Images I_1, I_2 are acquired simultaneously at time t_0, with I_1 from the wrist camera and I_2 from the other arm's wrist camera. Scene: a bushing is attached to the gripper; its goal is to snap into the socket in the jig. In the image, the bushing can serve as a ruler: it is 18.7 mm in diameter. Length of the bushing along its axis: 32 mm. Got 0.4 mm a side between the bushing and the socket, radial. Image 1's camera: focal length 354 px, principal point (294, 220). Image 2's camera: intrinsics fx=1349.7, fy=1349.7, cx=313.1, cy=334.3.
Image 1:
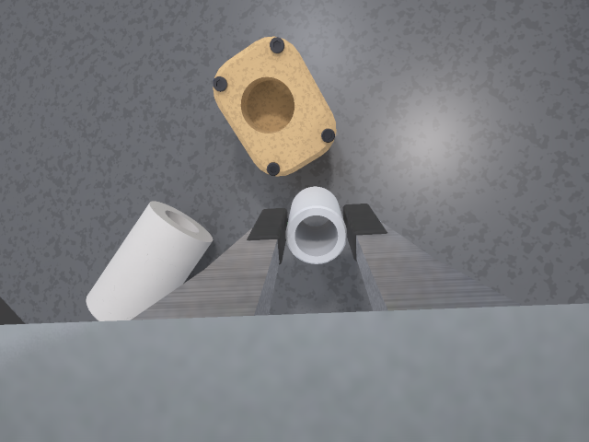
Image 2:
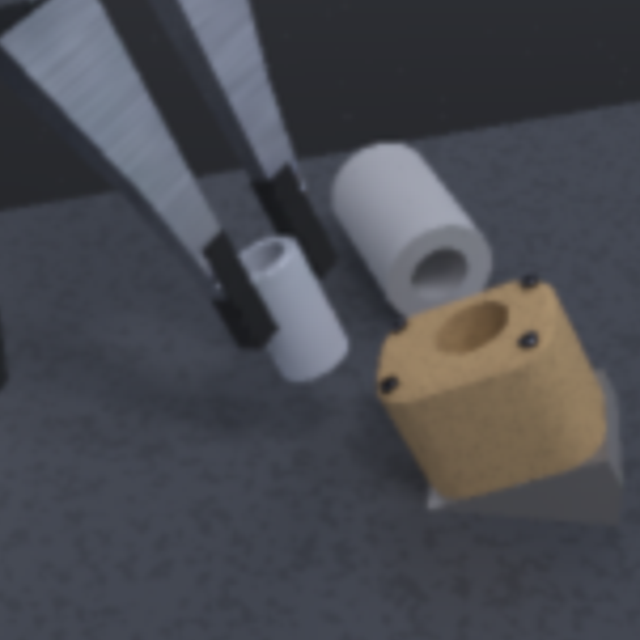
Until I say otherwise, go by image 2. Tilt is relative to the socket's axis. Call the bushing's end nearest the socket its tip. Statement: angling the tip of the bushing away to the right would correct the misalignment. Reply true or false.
true
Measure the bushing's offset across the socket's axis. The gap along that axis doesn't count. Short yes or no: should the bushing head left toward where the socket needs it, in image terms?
No
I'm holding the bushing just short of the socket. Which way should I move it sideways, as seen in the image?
Right.
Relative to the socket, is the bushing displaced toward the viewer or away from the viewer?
Away from the viewer
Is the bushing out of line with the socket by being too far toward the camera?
No
